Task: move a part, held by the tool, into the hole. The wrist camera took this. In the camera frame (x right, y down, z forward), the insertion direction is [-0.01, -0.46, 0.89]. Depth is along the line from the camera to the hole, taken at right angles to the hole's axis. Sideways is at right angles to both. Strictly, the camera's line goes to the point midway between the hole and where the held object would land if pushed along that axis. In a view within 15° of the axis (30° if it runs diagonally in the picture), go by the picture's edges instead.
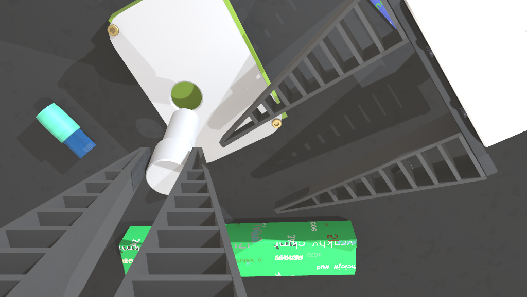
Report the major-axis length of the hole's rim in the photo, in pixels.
32

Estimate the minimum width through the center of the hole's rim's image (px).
29

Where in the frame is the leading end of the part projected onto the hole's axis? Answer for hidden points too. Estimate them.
x=177, y=115

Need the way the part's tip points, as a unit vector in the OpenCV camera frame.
[-0.02, -0.54, 0.84]

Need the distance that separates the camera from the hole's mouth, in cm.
23.9 cm

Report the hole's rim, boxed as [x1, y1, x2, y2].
[170, 82, 201, 111]

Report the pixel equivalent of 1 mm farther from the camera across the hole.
1.6

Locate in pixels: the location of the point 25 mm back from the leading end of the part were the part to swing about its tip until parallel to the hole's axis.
x=177, y=140

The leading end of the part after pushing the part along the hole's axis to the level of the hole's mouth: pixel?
x=193, y=100

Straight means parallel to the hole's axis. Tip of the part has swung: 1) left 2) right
1

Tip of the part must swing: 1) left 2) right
2

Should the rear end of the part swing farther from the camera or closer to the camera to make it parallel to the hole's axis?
Closer

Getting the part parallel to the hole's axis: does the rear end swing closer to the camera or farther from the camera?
Closer

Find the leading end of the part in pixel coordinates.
x=185, y=119

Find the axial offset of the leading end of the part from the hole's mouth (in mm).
28.7

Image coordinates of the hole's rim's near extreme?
x=191, y=83

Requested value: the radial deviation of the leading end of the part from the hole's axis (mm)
4.9
